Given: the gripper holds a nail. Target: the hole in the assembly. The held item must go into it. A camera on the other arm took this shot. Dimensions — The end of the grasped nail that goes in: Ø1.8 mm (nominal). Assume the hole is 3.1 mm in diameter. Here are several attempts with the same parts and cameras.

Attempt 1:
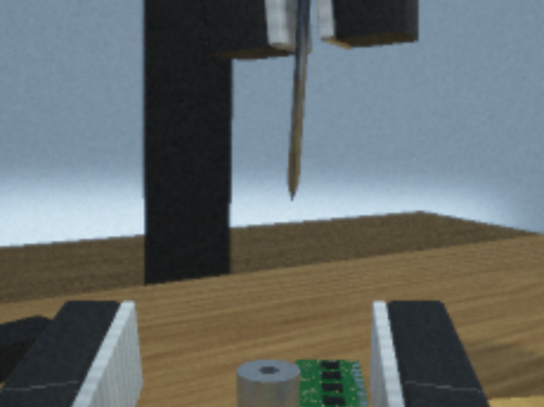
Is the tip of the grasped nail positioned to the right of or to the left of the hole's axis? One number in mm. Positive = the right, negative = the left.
2.9
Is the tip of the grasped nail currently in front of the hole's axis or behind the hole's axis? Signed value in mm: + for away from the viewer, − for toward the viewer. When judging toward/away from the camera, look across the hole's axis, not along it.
-0.8
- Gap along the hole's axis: 26.6 mm

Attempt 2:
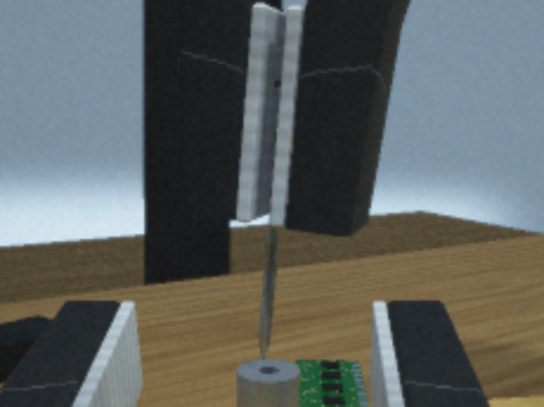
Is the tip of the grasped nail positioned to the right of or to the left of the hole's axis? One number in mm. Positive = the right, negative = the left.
-0.9
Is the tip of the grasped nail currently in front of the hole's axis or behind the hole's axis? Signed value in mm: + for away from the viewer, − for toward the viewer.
-0.4
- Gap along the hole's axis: 1.9 mm

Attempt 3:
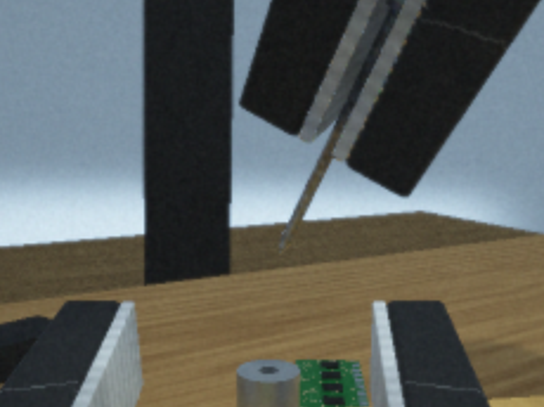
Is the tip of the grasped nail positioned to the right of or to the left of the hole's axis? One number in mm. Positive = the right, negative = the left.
1.3
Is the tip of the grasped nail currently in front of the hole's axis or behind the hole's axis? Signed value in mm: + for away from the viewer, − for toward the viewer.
1.2
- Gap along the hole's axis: 18.0 mm

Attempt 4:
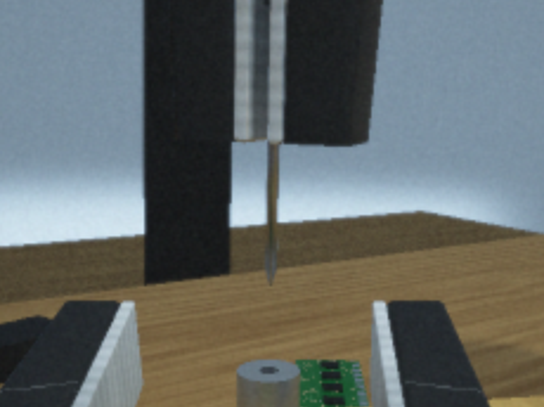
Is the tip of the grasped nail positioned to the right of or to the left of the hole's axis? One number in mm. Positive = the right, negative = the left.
0.0
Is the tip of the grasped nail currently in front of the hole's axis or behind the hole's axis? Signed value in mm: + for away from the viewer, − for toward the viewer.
0.0
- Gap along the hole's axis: 13.3 mm

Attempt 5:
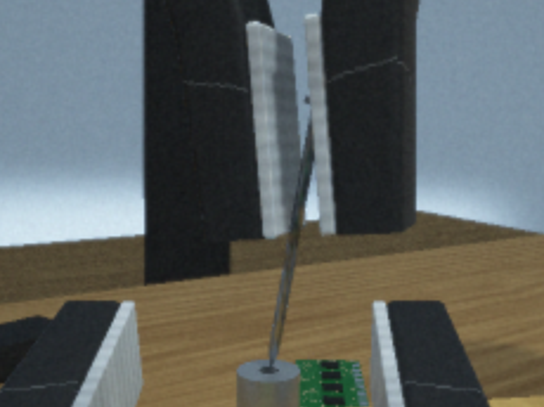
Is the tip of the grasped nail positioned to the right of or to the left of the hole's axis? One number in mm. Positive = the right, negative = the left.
0.4
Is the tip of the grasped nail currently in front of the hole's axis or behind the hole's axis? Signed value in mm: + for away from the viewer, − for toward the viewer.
1.0
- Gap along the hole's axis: 0.2 mm

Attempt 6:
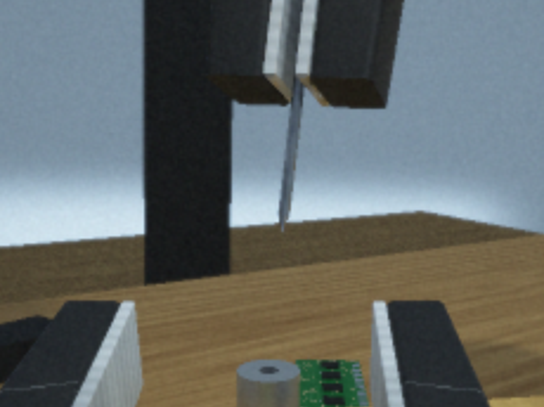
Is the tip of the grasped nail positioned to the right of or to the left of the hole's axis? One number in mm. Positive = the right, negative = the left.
1.6
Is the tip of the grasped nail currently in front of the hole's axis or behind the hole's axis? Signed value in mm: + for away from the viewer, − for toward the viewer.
0.5
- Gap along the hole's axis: 21.5 mm
